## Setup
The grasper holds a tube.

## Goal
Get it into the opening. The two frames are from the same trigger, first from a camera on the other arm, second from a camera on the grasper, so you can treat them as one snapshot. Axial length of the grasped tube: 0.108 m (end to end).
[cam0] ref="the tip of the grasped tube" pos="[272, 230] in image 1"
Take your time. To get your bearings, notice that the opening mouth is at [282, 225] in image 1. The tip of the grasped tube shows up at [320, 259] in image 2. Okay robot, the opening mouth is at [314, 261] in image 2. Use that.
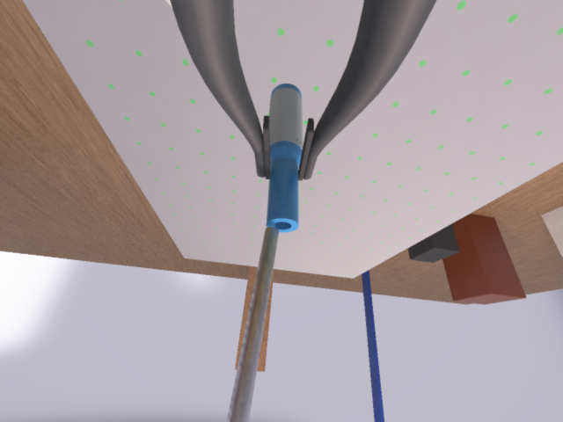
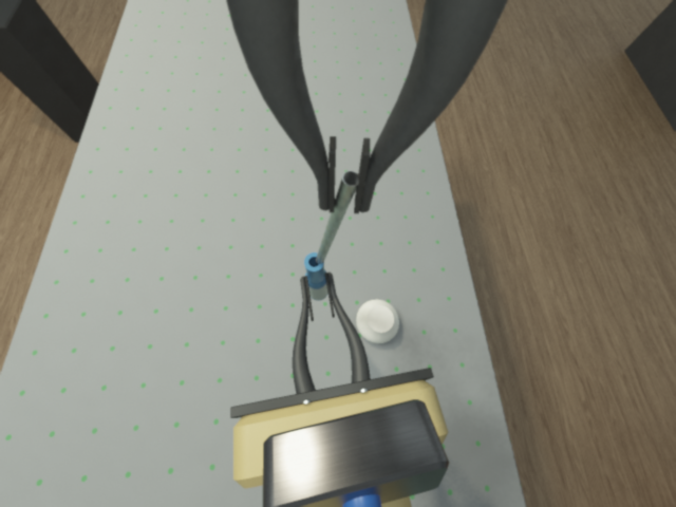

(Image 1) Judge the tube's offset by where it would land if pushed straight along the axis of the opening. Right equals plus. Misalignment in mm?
-4 mm
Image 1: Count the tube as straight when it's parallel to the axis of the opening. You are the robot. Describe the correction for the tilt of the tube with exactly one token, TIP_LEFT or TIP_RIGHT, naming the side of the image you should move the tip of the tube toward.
TIP_LEFT
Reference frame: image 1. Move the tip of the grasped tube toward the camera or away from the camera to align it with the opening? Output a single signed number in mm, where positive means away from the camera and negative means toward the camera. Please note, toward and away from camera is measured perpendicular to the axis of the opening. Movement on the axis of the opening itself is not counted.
0
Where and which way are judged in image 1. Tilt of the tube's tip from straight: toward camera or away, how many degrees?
Away, 7°
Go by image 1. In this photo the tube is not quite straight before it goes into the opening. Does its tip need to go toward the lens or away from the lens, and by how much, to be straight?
Toward the lens, 7°
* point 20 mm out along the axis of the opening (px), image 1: [281, 273]
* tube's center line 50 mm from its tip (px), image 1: [245, 376]
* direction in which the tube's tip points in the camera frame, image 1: [0.13, -0.80, 0.59]
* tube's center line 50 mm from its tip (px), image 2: [329, 236]
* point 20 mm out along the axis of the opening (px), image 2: [312, 250]
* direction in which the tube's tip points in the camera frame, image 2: [-0.15, 0.26, 0.95]
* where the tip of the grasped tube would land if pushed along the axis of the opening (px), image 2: [320, 260]
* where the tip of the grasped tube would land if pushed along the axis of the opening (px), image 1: [272, 225]
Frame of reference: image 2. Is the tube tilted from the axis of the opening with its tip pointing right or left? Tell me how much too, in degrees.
left, 6 deg
